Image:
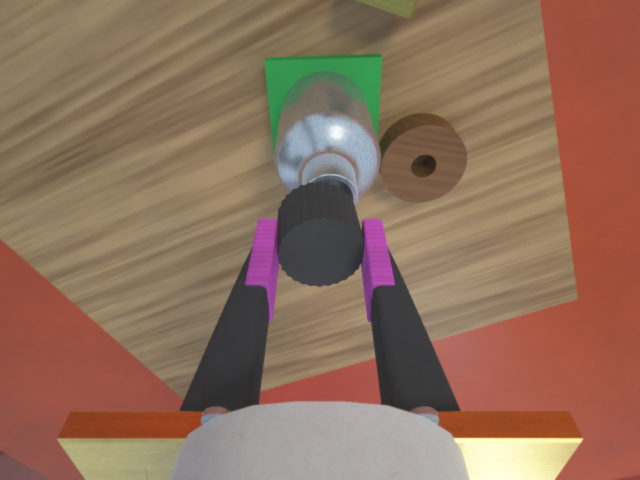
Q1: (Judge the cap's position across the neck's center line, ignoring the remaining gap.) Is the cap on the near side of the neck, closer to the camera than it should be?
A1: Yes

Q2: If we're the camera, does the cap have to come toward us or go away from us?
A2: away from us

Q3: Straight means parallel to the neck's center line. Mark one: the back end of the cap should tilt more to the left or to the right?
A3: left

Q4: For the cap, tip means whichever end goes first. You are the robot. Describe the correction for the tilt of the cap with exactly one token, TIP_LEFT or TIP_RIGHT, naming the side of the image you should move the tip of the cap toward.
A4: TIP_RIGHT

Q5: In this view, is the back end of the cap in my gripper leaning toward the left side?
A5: No

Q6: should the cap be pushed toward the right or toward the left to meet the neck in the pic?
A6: toward the right

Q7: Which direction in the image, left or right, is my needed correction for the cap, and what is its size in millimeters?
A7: Right, 4.9 mm

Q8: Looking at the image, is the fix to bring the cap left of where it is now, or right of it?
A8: The fix is to bring it right.
